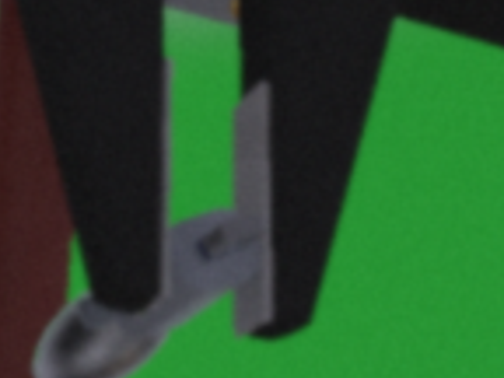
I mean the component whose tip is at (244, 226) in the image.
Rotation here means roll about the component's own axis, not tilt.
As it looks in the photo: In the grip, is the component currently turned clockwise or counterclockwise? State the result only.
counterclockwise
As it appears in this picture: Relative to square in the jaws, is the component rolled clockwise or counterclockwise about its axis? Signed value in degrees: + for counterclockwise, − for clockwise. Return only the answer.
+29
